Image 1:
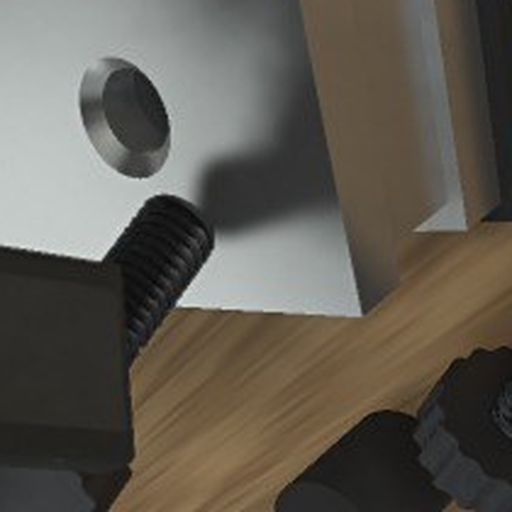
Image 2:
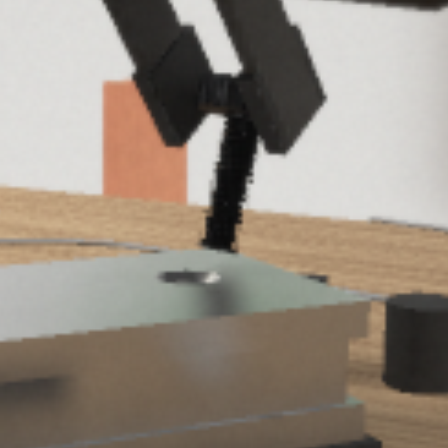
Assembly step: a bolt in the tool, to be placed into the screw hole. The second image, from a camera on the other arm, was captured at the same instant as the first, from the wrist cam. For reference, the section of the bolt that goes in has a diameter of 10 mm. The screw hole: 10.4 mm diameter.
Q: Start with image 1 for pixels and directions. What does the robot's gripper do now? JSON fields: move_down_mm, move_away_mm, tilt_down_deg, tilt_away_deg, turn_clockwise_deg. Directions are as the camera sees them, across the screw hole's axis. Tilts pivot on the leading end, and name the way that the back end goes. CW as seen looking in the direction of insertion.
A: {"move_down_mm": -13.7, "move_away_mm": 3.6, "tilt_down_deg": -16, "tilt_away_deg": -1, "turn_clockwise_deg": 0}
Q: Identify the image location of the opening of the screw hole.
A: [123, 119]
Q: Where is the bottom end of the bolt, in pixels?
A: [179, 226]
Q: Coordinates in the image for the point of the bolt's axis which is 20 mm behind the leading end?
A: [91, 346]
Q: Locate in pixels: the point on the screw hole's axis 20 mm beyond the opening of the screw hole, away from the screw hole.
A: [5, 191]
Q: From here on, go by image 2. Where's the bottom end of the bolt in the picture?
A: [217, 250]
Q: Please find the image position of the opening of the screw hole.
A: [187, 277]
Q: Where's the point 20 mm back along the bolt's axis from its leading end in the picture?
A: [235, 165]
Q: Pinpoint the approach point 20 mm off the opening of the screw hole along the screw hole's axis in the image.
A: [189, 187]
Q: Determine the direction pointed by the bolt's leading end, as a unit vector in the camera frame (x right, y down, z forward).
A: [-0.21, 0.98, 0.01]
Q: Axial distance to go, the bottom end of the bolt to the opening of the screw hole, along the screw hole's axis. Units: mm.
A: 3.7 mm
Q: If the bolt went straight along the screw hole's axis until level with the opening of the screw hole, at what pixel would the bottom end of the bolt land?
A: [216, 266]
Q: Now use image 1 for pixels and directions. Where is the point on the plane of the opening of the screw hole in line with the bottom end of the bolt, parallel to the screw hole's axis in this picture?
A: [199, 212]
